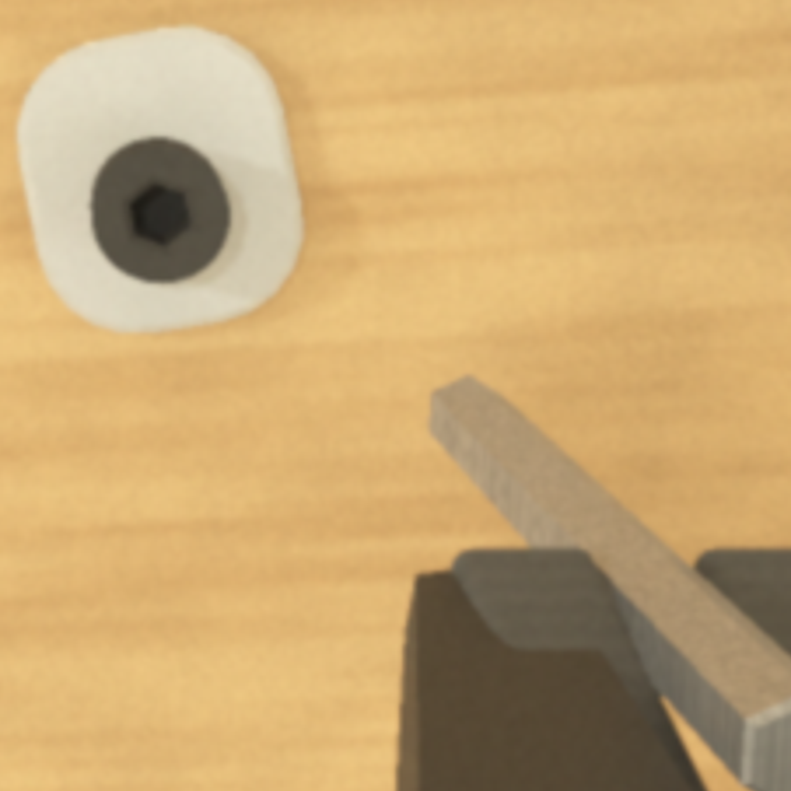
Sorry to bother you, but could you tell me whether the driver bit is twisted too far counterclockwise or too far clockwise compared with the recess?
Clockwise
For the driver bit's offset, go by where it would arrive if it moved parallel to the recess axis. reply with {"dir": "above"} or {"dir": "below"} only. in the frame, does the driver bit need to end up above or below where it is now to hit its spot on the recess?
{"dir": "above"}
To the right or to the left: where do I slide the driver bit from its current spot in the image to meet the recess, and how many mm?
To the left, 21 mm
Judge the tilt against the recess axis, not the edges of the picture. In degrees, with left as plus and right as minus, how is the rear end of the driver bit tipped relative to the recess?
-3°
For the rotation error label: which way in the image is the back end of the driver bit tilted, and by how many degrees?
Right, 3°
